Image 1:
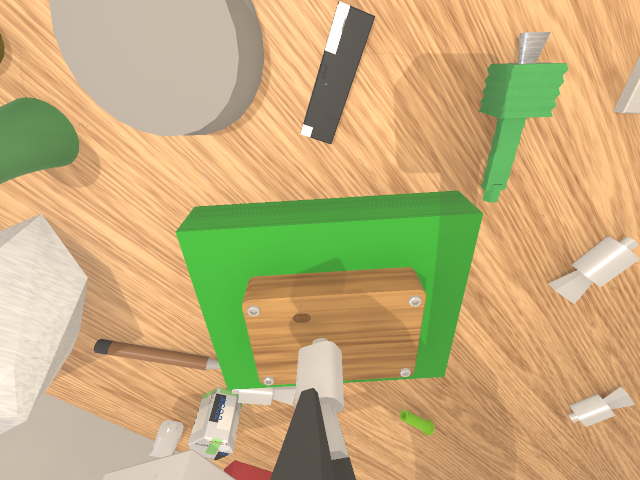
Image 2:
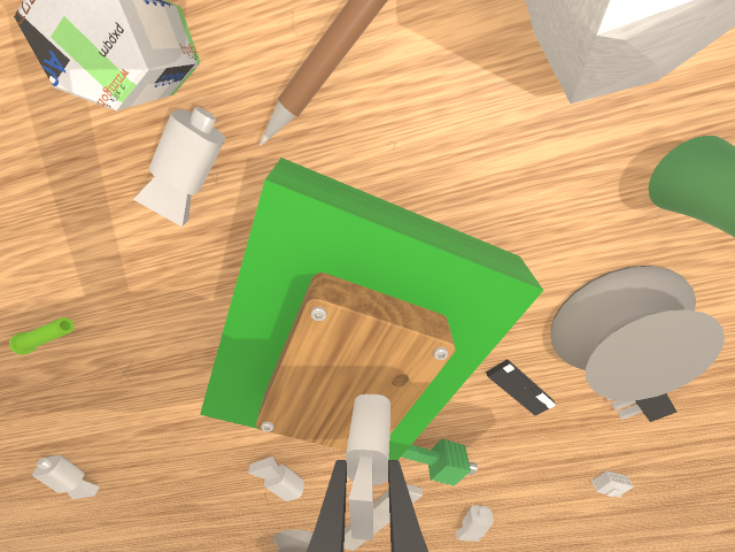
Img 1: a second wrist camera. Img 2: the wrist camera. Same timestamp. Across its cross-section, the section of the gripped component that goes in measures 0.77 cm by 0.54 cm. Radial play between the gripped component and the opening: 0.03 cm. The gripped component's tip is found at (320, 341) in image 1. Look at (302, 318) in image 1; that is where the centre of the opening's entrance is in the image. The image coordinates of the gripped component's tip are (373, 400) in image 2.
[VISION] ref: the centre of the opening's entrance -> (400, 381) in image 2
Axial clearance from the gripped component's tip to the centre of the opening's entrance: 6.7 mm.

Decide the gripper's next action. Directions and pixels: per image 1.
Swing the gripped component's back end 3° to the right and 7° toward the viewer, pivoting on its tip. Roll it 25° clockwise, as seen from its back end. Move the gripped component 8.5 mm to the left and 8.3 mm toward the viewer. Then push it straight in.
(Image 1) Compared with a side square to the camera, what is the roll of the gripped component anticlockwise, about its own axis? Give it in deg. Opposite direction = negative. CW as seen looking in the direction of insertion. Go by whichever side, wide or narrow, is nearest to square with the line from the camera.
29
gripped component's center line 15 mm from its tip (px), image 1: (319, 372)
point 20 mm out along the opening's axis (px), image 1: (301, 353)
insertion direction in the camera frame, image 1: [-0.03, -0.51, 0.86]
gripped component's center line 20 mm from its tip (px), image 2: (369, 442)
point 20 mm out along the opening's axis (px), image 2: (404, 423)
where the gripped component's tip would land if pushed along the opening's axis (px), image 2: (373, 387)
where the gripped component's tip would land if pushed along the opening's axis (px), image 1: (319, 330)
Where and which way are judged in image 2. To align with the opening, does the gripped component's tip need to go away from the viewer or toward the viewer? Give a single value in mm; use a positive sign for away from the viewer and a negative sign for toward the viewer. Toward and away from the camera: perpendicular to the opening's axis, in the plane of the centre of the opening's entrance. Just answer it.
-3.1
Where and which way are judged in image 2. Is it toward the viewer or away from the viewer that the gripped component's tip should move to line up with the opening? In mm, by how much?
3.1 mm toward
